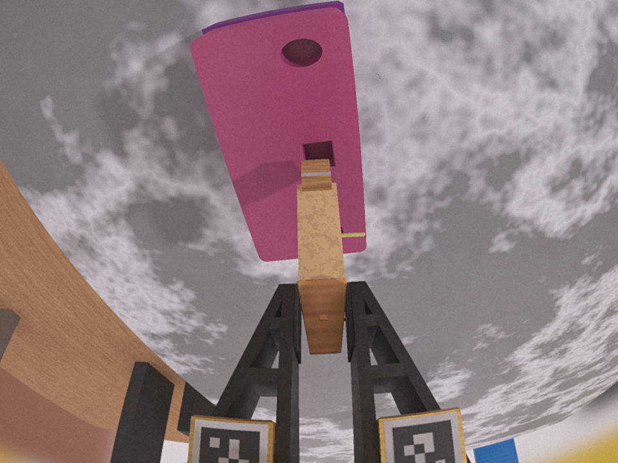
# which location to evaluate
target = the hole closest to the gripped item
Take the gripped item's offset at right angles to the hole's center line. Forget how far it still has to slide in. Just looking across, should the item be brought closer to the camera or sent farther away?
closer
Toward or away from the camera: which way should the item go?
Toward the camera
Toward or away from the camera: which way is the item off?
Away from the camera
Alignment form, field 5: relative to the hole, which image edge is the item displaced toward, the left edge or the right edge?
Left edge
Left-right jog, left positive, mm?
-1 mm
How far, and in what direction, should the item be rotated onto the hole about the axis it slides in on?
6 degrees counterclockwise
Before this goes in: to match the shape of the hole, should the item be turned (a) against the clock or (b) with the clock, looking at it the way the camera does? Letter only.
a
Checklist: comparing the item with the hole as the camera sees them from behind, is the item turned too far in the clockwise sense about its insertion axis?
Yes
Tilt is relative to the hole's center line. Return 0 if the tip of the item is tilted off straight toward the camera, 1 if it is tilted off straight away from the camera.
0
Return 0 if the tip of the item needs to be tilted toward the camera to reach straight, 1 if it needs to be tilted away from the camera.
1
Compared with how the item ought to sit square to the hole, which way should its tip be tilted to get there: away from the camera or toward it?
Away from the camera
